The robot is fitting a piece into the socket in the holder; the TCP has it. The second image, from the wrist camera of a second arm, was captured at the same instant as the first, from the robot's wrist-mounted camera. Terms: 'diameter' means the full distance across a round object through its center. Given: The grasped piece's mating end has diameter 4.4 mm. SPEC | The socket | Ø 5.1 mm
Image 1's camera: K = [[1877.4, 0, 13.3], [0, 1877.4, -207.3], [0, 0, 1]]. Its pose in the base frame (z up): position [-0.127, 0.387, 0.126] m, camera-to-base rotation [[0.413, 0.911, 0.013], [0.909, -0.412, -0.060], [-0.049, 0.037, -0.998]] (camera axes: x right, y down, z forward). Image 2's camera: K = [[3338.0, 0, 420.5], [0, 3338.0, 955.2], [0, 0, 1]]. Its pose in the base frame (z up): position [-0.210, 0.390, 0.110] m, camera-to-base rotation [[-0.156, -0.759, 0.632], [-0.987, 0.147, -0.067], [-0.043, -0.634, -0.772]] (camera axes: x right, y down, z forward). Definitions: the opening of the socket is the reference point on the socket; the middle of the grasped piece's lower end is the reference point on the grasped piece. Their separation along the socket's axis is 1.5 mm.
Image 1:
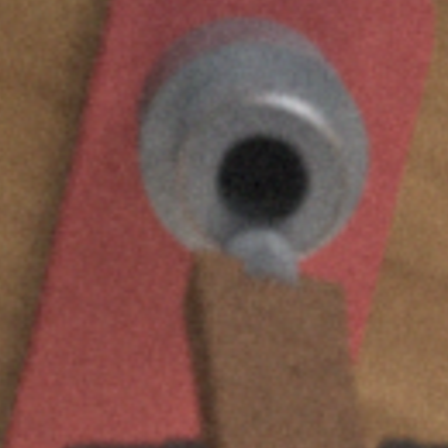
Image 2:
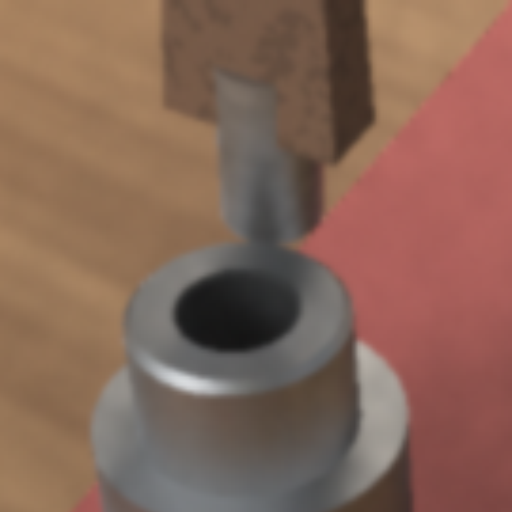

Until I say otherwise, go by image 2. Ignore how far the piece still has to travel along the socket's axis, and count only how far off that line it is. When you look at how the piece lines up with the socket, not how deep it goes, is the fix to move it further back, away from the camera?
No
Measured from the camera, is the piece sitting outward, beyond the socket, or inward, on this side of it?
Outward
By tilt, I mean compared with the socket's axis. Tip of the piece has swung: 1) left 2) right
1
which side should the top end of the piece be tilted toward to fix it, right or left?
left
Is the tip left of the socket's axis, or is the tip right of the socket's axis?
right
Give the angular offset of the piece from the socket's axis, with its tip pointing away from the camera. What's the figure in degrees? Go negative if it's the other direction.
1
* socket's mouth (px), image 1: (262, 180)
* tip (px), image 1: (259, 268)
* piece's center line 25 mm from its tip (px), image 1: (280, 434)
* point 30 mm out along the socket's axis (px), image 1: (322, 356)
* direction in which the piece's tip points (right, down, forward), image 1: [0.09, -0.04, 1.00]
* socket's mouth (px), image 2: (237, 310)
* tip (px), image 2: (273, 213)
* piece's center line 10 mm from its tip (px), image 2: (264, 15)
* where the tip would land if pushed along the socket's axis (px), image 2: (276, 242)
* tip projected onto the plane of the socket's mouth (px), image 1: (256, 260)
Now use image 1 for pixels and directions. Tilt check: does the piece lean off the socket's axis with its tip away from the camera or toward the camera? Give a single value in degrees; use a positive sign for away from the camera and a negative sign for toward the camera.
1
